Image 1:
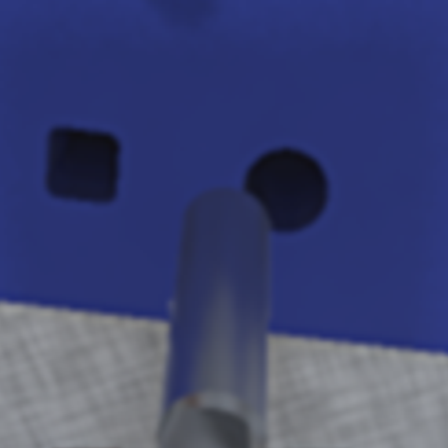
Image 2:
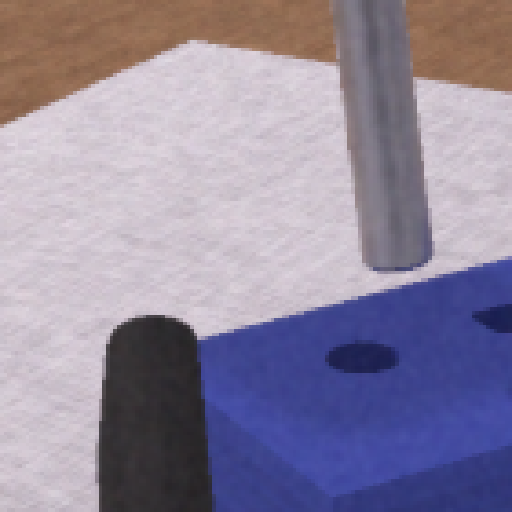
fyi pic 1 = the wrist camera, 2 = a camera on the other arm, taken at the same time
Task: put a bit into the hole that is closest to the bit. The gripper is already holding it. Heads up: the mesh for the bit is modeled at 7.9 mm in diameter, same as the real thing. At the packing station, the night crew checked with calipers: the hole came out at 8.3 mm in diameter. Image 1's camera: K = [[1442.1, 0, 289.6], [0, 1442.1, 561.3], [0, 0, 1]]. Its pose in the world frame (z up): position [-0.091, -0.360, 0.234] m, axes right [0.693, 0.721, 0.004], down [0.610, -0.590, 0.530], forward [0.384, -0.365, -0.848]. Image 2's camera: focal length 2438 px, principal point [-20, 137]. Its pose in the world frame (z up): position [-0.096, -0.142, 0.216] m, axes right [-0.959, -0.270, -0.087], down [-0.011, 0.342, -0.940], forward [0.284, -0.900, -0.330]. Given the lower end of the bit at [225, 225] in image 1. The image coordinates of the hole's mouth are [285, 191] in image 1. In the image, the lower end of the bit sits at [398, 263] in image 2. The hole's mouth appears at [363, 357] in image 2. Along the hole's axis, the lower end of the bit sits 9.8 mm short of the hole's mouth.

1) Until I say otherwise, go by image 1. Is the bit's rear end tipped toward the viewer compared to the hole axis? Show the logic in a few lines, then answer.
If it were straight, the bit would be seen about 19° from end-on
It's seen about 26° from end-on
Its rear end leans 26 - 19 = 7° away from the viewer, so its leading end points toward the viewer
So: No
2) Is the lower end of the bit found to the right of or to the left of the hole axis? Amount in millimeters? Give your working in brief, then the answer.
Leading end at [225, 225], hole at [285, 191]
Gap along the axis ≈ 9.8 mm
Pushed straight in, it lands at [229, 190]
Its miss has a component of 56.5 px to the left
Scale that way ≈ 10.54 px/mm
Offset = 56.5 / 10.54 = 5.4 mm
So: Left, 5.4 mm
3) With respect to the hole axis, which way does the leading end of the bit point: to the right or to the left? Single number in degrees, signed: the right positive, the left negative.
-1
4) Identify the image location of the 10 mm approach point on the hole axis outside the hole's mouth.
[285, 226]
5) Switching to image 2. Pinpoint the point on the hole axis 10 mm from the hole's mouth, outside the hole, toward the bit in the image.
[360, 275]
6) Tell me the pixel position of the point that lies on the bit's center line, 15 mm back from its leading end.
[383, 133]
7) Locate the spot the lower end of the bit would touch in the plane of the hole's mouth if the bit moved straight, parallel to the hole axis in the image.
[401, 344]
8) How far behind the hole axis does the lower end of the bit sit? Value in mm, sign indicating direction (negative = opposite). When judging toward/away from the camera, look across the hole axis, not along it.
3.3
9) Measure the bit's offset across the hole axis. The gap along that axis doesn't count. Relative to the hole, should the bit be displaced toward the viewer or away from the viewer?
Toward the viewer
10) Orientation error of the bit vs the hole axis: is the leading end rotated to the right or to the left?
Right
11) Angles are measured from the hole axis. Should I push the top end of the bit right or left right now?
Right
